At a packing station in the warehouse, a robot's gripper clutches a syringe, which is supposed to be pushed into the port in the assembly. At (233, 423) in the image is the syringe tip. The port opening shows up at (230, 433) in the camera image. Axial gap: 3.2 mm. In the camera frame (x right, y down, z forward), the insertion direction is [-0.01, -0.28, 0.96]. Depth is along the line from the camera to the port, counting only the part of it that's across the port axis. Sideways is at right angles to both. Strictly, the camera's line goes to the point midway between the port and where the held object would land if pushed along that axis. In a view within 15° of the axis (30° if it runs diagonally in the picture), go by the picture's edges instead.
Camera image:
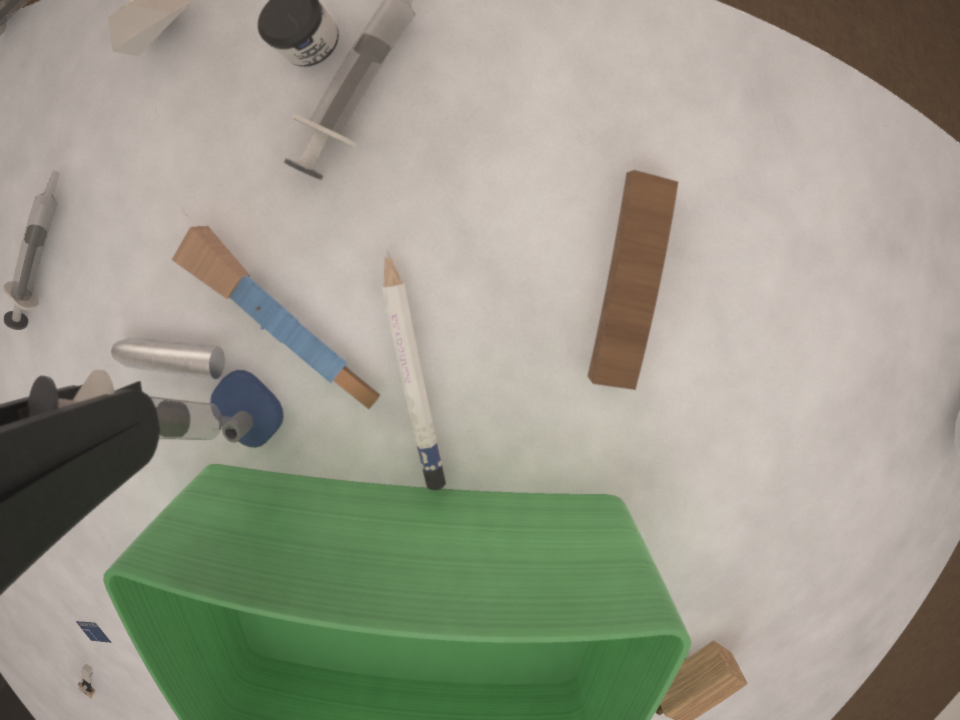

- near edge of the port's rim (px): (234, 429)
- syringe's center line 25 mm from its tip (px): (188, 420)
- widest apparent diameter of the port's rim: 14 px
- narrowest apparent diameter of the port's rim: 11 px
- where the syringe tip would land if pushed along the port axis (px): (237, 419)

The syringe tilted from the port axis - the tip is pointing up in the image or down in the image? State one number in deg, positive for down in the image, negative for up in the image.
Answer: +25

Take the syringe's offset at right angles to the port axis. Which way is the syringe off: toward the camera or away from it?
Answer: Toward the camera, 6.8 mm.

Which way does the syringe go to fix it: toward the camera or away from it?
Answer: Away from the camera, 6.8 mm.
